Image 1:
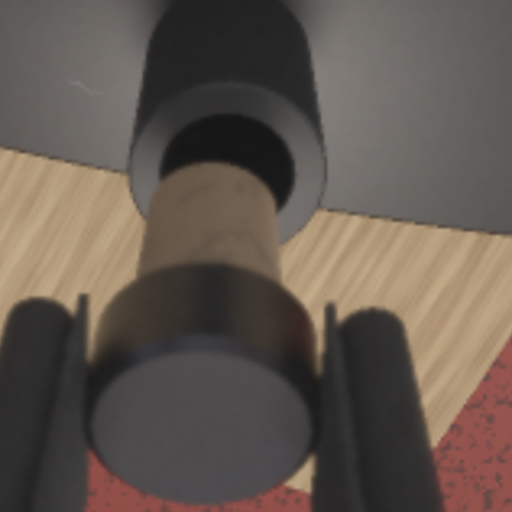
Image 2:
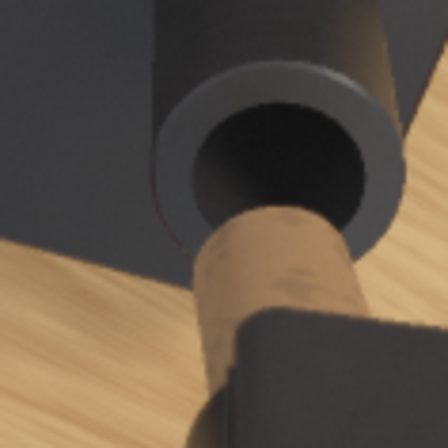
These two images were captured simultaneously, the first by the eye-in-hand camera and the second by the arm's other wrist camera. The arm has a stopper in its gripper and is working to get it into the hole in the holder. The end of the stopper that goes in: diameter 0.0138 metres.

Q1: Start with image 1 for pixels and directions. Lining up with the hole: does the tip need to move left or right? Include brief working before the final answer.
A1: Tip at (212, 216), hole at (227, 174)
Gap along the axis ≈ 11.7 mm
Pushed straight in, it lands at (213, 168)
Its miss has a component of 13.9 px left
Scale that way ≈ 9.34 px/mm
Offset = 13.9 / 9.34 = 1.5 mm
Final answer: right
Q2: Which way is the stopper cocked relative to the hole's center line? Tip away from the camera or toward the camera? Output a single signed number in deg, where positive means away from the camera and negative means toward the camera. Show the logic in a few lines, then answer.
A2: Tip at (212, 216)
30 mm back along its center line: (202, 410)
If it were straight, that would be at (206, 378)
The difference has a component of 33.7 px away from the camera
At about 9.78 px/mm, that's 33.7 / 9.78 = 3.4 mm
Its tail end leans asin(3.4 / 30) = 7° that way, so its tip points toward the camera
Final answer: -7
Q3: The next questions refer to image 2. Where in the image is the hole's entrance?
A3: (278, 181)
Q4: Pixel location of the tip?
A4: (271, 275)
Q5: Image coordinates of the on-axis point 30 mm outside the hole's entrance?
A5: (294, 405)
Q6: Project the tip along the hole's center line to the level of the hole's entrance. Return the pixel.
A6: (267, 195)
